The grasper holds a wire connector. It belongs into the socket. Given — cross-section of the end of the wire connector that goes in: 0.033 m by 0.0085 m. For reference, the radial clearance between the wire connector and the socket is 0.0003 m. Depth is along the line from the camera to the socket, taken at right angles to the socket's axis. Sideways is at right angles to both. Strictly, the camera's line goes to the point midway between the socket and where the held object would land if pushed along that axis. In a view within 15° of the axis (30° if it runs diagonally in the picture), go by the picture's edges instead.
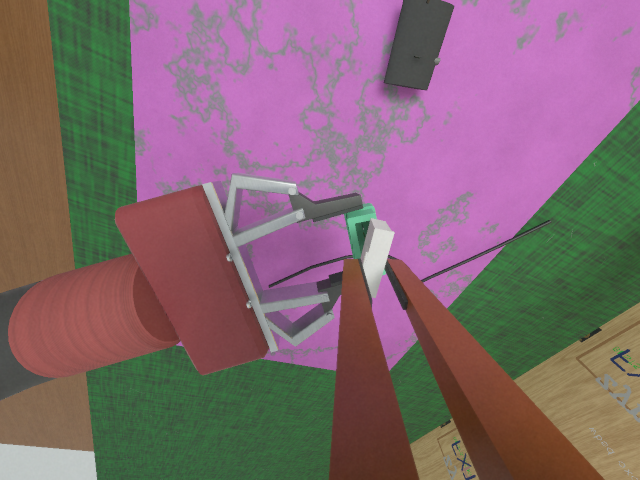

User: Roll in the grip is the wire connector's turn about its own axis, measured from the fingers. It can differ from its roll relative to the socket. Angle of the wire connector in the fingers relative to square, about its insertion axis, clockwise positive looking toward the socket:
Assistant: +11.2°
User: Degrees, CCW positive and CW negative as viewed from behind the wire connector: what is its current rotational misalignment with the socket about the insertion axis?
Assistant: -23.7°
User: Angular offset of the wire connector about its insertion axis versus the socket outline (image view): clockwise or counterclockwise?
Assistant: clockwise
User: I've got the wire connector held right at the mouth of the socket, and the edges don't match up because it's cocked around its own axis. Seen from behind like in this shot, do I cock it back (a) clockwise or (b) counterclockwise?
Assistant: b
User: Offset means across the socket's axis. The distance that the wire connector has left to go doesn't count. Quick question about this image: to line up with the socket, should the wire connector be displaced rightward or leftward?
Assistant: It should be displaced leftward.
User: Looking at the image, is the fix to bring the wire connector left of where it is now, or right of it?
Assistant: The fix is to bring it left.
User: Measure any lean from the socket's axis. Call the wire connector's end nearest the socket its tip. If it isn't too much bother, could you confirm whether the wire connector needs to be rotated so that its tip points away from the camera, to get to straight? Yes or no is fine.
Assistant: No
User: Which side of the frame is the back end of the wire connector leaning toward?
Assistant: Left
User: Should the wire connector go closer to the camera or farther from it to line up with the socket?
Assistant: Farther
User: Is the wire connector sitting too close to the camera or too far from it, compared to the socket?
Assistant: Too close
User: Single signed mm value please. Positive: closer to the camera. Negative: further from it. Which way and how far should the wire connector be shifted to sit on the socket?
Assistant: -1.8
